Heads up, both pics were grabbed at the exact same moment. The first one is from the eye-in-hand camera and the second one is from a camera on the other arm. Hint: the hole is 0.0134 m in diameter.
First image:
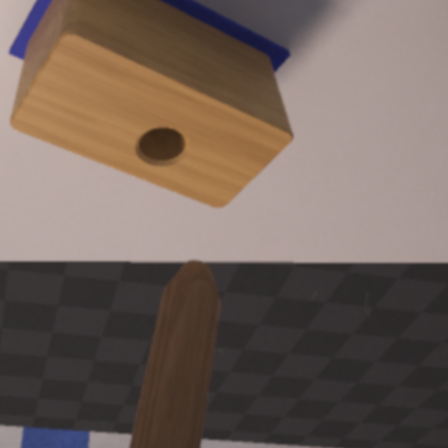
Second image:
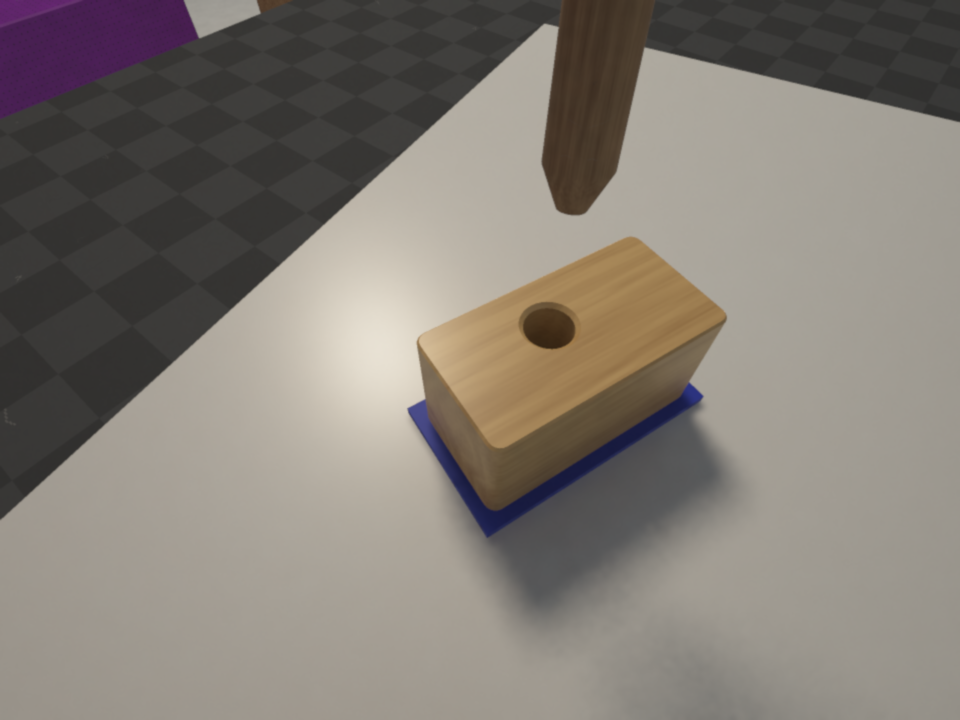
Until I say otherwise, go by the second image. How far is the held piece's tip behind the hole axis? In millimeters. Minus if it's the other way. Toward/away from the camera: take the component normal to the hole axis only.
-7
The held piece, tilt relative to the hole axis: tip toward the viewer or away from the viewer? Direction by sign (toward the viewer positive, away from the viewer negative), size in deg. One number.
15
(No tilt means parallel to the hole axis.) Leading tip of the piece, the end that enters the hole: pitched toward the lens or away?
Toward the lens
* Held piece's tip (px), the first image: (197, 267)
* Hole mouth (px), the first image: (162, 147)
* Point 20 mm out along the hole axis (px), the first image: (165, 201)
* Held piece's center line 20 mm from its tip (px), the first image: (182, 352)
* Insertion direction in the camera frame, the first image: [-0.01, -0.63, 0.77]
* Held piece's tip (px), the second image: (571, 208)
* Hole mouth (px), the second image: (549, 325)
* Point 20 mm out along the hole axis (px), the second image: (560, 267)
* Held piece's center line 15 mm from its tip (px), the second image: (586, 120)
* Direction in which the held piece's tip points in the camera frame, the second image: [-0.05, 0.76, 0.65]
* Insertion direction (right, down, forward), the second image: [0.00, 0.58, 0.82]
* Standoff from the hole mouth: 41 mm
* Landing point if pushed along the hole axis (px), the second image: (546, 345)
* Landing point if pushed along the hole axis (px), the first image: (184, 142)
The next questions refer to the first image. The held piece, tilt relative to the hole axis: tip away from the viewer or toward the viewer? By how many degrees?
3° toward
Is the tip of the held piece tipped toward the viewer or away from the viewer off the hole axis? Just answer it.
Toward
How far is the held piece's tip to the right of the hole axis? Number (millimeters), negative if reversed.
6
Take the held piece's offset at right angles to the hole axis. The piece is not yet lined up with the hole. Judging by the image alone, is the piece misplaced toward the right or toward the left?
Toward the right
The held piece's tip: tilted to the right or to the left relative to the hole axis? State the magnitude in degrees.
14° right
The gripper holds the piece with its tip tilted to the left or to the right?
The tip is tilted to the right.
